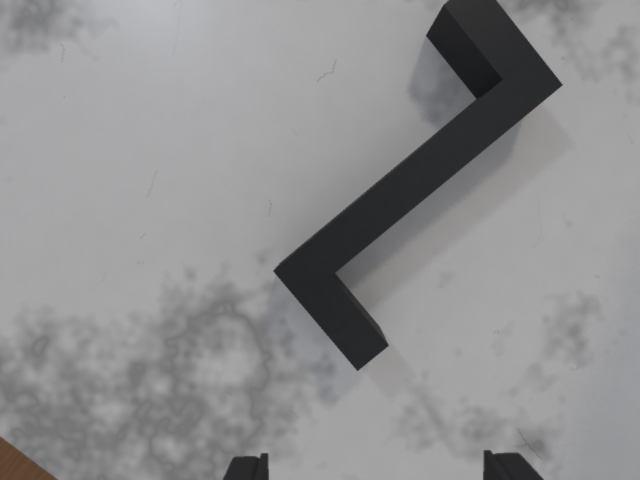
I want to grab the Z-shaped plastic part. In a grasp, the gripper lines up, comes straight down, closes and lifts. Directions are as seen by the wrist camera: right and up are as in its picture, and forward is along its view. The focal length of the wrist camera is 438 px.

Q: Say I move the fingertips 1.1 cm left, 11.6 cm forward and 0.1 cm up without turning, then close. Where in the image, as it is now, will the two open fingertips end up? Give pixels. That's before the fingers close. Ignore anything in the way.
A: (273, 343) and (369, 341)

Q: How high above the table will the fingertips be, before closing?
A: 0.7 cm

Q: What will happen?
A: A finger hits the Z-shaped plastic part on the way in.
